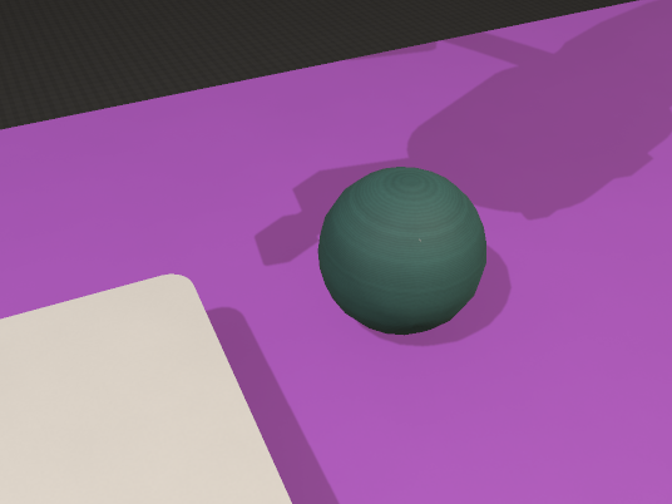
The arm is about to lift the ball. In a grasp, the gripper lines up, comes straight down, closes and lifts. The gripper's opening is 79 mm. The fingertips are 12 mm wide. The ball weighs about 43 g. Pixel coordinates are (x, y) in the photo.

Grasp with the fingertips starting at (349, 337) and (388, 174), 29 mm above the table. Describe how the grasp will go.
It's held firmly, and lifts cleanly.
